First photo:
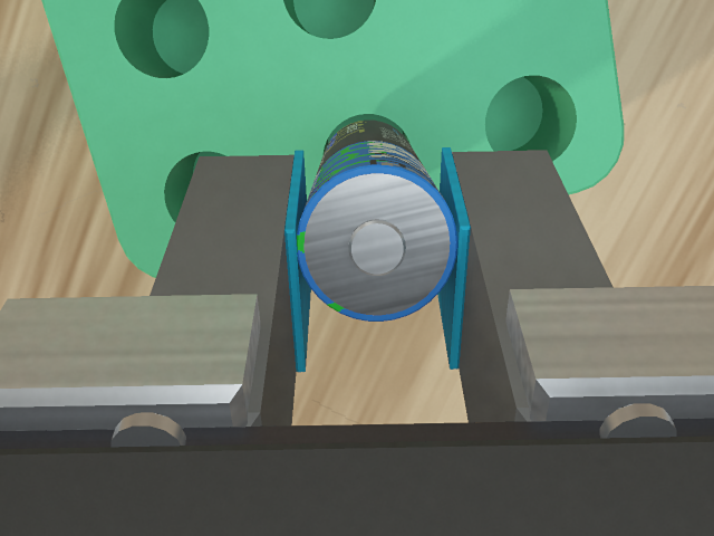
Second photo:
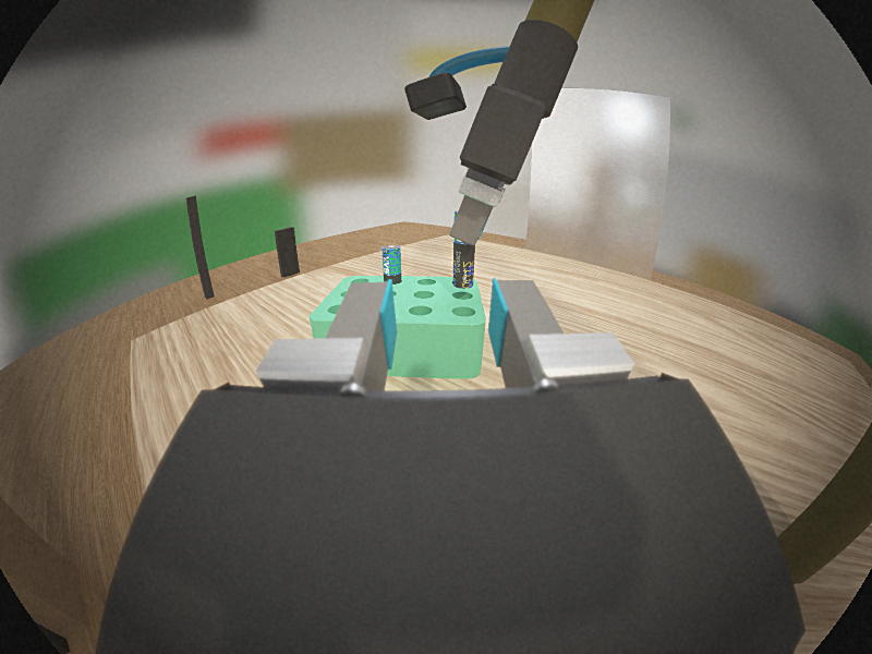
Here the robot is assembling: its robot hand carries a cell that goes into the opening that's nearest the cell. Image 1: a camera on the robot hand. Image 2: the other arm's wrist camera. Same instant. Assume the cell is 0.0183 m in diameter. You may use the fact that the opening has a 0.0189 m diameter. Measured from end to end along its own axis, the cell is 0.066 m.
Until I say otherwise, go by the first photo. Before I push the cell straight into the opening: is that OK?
Yes. It's lined up and straight, so guide it straight in.
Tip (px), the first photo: x=368, y=167
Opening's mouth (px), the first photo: x=367, y=159
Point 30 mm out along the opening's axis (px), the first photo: x=370, y=182
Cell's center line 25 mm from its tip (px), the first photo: x=370, y=188
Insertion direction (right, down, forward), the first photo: [0.00, -0.27, 0.96]
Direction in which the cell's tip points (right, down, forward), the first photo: [0.00, -0.27, 0.96]
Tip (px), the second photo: x=462, y=285
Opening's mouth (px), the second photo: x=462, y=295
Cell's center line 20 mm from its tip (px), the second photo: x=463, y=263
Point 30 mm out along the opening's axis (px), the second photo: x=463, y=263
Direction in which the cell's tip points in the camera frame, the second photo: [-0.01, 0.89, 0.47]
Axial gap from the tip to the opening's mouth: 9.8 mm
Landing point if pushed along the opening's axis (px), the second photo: x=462, y=295
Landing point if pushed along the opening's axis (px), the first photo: x=367, y=160
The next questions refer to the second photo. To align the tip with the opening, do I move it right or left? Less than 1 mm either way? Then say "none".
none
